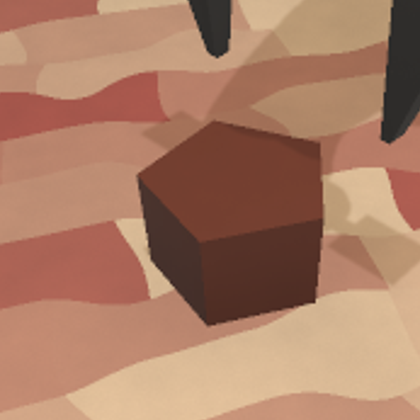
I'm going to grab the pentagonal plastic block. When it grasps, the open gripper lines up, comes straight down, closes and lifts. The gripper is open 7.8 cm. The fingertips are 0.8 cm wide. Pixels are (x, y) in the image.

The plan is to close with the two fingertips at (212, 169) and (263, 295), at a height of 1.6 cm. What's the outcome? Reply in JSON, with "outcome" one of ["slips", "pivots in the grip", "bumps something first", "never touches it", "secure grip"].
{"outcome": "secure grip"}
